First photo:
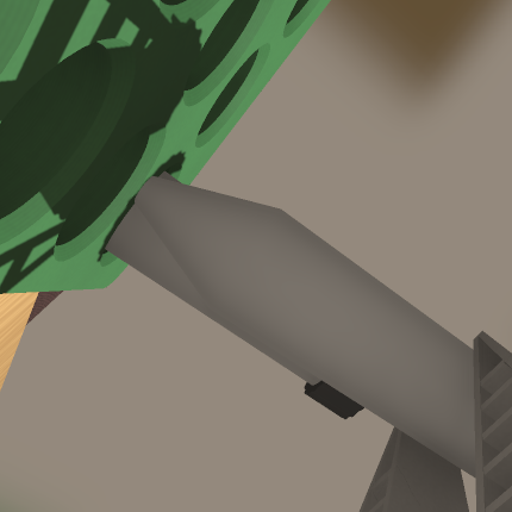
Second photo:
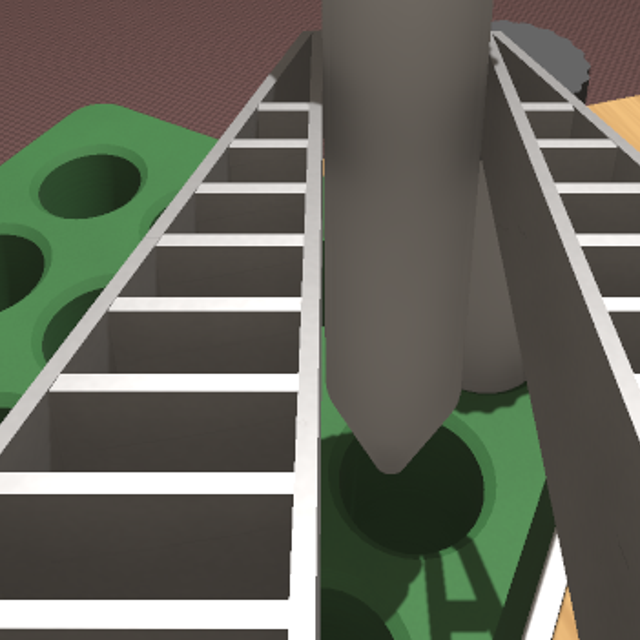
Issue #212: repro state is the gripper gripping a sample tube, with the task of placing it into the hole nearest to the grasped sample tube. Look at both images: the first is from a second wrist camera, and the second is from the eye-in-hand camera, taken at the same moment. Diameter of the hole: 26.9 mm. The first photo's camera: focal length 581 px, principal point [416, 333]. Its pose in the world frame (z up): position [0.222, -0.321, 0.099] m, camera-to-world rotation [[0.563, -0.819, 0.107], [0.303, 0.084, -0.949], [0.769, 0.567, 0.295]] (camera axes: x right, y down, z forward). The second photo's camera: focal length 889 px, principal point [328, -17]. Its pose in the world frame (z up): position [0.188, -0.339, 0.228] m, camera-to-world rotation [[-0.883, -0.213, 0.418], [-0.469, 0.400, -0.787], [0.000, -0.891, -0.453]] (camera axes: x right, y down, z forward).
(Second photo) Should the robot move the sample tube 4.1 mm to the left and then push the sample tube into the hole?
No. That move goes the wrong way. Move the sample tube 4.1 mm to the right. Then push it straight in.
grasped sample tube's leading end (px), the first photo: [144, 189]
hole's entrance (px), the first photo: [113, 192]
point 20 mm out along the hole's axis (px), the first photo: [210, 259]
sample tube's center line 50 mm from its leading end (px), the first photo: [366, 341]
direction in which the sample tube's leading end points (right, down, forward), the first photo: [-0.77, -0.55, -0.32]
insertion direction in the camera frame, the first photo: [-0.77, -0.57, -0.30]
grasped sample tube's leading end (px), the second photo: [390, 459]
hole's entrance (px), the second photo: [411, 473]
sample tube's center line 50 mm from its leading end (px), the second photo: [397, 246]
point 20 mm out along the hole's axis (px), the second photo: [416, 399]
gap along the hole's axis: 4.0 mm
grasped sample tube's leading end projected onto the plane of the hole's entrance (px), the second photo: [389, 473]
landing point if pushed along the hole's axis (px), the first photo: [123, 174]
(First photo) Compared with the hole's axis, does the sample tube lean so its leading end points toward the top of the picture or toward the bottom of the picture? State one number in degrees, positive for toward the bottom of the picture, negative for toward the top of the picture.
1
